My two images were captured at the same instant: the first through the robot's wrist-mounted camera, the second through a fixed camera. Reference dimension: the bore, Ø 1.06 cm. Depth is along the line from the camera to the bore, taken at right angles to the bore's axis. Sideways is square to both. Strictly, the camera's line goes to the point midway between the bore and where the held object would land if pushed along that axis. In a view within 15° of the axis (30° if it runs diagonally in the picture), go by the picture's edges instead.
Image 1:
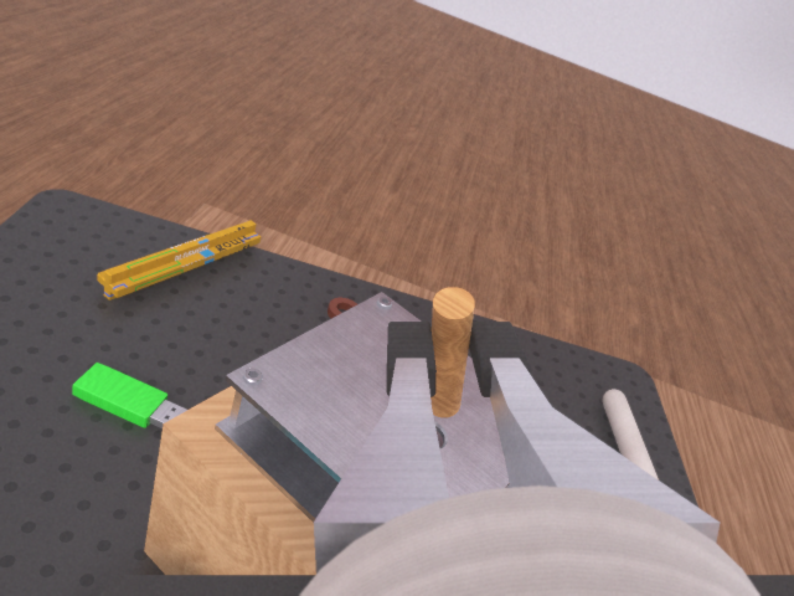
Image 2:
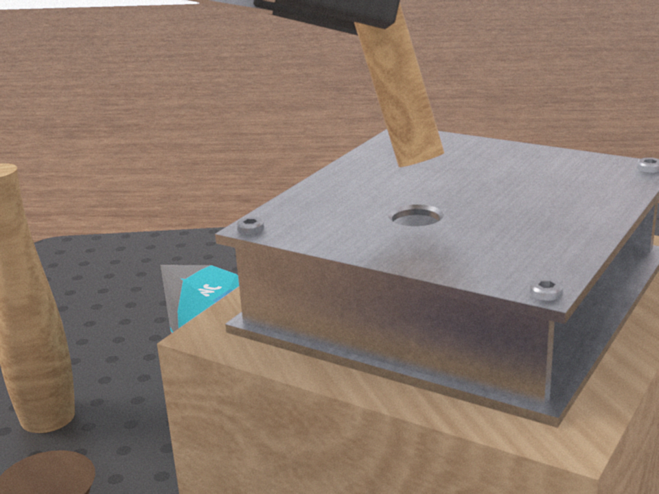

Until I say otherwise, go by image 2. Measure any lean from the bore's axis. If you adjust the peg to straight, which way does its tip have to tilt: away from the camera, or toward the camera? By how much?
Away from the camera, 15 degrees
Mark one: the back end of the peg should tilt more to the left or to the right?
right
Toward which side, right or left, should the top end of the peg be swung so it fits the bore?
right
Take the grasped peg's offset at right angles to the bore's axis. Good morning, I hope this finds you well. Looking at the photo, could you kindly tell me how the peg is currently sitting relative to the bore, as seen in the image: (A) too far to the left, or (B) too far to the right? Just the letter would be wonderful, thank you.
B
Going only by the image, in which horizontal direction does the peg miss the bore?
Rightward
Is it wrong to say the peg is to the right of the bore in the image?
No
